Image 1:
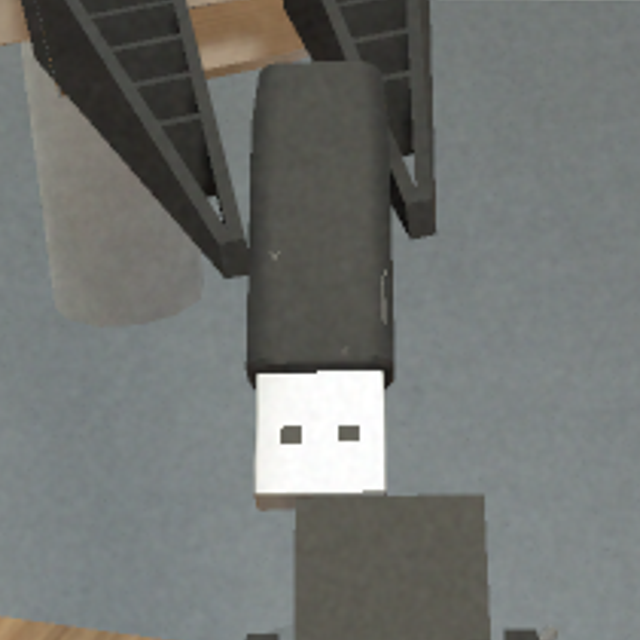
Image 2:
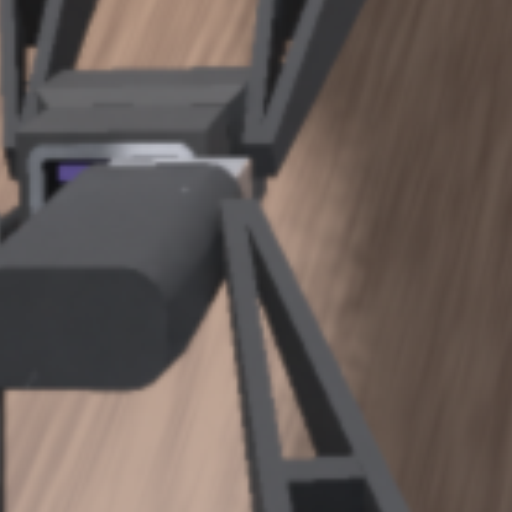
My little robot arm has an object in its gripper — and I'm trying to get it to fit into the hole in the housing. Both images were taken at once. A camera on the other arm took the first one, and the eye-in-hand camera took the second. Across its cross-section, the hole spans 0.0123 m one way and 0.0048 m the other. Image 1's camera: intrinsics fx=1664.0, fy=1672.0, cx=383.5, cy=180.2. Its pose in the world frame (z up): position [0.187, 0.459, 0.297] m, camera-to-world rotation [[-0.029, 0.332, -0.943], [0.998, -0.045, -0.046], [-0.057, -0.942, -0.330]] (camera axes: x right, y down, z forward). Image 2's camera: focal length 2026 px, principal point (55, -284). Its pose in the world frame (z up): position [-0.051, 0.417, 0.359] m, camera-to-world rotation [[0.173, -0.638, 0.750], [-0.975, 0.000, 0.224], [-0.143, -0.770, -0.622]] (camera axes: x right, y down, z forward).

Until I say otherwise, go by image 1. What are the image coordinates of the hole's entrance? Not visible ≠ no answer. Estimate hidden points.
(389, 512)
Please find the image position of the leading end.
(321, 502)
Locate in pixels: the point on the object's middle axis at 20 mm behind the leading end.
(320, 302)
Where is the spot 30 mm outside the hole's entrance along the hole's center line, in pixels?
(384, 222)
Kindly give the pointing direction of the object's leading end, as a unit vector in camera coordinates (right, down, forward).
[0.02, 0.87, -0.49]
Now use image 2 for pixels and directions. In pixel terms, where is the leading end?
(181, 184)
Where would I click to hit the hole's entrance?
(112, 185)
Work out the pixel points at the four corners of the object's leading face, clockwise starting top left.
(110, 159), (250, 157), (253, 210), (113, 212)
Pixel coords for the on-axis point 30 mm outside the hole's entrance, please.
(29, 273)
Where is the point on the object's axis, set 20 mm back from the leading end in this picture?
(138, 238)
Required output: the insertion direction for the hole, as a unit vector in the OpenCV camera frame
[0.22, 0.02, 0.97]
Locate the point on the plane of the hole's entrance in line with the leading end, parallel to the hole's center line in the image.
(183, 182)
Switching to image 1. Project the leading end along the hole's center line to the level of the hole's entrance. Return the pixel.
(321, 513)
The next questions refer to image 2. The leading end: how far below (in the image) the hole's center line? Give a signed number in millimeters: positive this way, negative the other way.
-1
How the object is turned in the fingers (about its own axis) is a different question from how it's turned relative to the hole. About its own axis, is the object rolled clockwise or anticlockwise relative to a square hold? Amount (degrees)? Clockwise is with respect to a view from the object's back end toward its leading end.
0.0°
